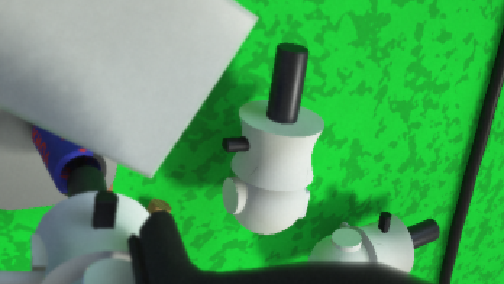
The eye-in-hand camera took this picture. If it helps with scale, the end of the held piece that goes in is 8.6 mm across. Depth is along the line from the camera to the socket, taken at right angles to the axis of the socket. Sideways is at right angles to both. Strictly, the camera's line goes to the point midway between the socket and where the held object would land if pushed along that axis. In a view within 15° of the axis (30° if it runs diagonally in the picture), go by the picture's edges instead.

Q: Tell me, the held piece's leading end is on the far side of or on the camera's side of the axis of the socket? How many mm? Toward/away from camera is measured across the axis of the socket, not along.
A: 0.3 mm to the far side
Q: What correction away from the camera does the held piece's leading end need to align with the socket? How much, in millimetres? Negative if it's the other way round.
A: -0.3
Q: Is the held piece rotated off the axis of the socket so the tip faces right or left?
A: Right
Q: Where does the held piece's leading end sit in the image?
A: (85, 180)
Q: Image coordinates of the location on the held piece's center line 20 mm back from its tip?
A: (95, 242)
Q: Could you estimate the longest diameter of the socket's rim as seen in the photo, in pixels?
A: 43
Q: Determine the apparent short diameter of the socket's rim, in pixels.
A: 36
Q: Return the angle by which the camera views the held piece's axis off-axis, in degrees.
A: 37
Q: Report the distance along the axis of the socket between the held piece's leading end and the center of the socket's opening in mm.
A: 2.7 mm
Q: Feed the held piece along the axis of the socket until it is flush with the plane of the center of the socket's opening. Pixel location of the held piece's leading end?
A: (82, 175)
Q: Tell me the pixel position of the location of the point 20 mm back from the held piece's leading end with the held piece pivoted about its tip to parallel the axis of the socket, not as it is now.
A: (117, 232)
